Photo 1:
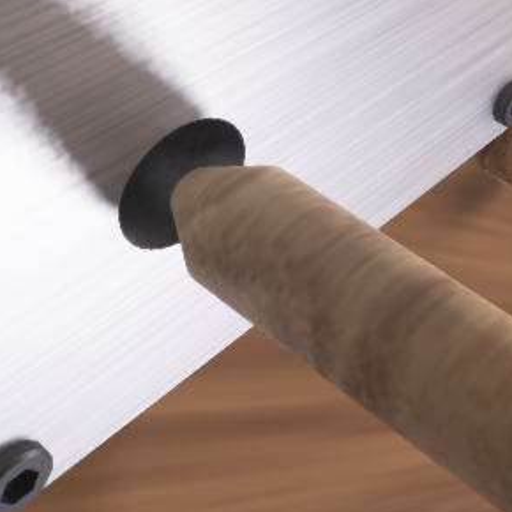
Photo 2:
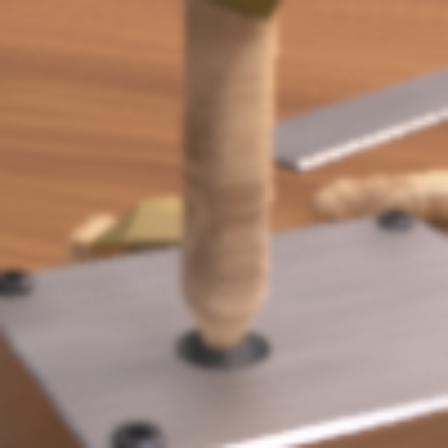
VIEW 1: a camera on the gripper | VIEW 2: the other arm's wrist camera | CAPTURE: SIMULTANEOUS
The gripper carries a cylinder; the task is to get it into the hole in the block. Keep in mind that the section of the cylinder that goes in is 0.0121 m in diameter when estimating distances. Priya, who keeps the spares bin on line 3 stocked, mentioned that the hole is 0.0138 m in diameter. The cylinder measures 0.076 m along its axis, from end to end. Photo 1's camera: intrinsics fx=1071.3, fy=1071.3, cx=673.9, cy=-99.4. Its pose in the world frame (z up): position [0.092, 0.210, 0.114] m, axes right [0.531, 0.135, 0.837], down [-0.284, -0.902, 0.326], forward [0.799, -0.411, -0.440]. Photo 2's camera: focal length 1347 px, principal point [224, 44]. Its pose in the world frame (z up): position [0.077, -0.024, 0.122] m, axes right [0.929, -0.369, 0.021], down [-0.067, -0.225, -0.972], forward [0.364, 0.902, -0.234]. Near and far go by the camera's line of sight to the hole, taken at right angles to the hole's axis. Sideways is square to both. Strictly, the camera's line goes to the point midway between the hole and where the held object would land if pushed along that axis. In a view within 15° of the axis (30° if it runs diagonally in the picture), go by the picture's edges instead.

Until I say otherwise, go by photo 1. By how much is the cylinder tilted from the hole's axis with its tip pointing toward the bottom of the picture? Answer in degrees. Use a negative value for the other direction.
0
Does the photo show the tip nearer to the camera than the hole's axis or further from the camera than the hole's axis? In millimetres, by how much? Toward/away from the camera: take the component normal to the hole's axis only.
Further, 0.1 mm
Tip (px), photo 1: [193, 190]
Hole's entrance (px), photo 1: [185, 183]
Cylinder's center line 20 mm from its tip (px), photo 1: [337, 291]
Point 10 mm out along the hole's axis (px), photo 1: [253, 231]
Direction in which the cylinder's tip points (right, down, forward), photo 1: [-0.84, -0.33, 0.44]
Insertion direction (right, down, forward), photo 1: [-0.84, -0.33, 0.44]
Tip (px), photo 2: [222, 340]
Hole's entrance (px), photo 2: [221, 347]
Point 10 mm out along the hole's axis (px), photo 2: [223, 280]
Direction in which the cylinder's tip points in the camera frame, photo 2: [-0.02, 0.97, 0.23]
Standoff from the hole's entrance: 1.2 mm
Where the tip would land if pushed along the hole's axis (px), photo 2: [222, 348]
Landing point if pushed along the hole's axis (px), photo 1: [185, 185]
